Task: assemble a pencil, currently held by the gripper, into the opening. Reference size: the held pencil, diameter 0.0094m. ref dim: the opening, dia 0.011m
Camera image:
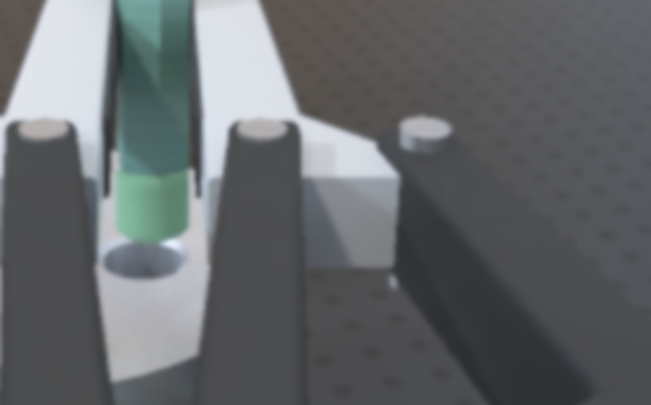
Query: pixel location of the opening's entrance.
(143, 256)

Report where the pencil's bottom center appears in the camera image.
(152, 233)

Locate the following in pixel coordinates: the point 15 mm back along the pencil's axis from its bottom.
(152, 118)

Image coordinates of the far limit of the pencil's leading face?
(151, 224)

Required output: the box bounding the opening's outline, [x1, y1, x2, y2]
[102, 236, 183, 277]

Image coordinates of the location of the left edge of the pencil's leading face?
(122, 233)

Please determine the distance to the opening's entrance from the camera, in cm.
19.3 cm

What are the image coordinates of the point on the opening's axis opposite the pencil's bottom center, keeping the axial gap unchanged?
(143, 195)

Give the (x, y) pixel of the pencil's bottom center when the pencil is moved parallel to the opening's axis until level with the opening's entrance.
(152, 296)

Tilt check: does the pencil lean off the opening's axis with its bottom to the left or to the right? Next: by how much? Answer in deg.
Left, 0.2 degrees

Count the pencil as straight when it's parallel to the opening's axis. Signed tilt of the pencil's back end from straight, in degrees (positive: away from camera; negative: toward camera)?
+10.0°

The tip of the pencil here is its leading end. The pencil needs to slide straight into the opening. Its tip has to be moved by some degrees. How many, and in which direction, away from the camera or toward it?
10.0 degrees, away from the camera.

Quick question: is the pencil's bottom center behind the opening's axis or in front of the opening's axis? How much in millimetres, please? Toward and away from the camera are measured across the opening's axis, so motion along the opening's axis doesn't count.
In front, 10.3 mm

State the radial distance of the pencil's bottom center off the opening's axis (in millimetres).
10.4 mm
